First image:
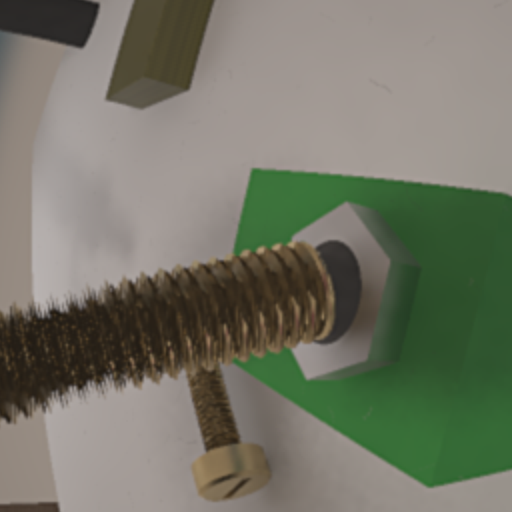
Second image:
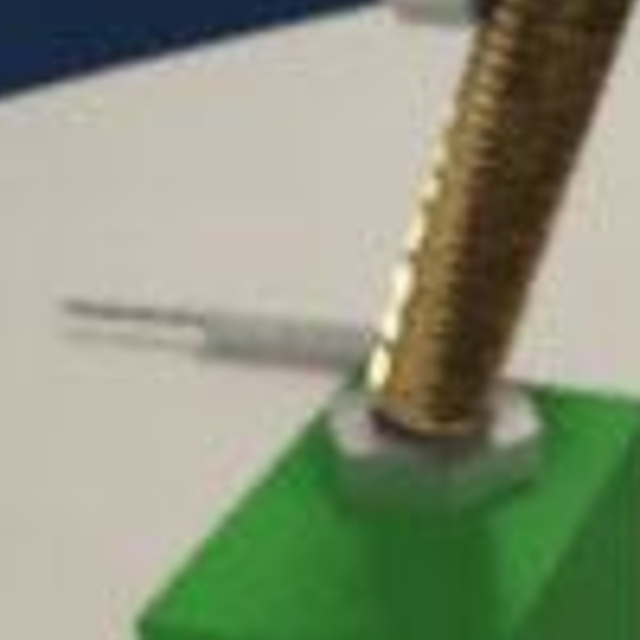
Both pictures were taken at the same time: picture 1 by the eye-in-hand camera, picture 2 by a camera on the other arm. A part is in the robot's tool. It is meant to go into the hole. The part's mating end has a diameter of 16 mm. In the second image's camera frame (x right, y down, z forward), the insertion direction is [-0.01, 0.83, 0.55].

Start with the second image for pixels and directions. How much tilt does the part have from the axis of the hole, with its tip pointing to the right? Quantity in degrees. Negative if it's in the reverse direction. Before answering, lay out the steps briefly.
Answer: Tip at (431, 393)
50 mm back along its center line: (539, 65)
If it were straight, that would be at (416, 10)
The difference has a component of 118.3 px to the right
At about 8.85 px/mm, that's 118.3 / 8.85 = 13.4 mm
Its tail end leans asin(13.4 / 50) = 16° that way, so its tip points to the left
Final answer: -16

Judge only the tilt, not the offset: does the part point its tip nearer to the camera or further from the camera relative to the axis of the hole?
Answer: Further
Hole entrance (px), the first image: (326, 291)
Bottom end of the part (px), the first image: (312, 289)
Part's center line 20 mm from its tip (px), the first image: (187, 319)
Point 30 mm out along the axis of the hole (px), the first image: (144, 267)
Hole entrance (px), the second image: (432, 413)
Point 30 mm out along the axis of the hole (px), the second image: (422, 192)
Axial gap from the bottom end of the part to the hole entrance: 2.8 mm
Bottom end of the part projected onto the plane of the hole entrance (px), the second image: (432, 413)
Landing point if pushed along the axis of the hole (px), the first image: (326, 291)
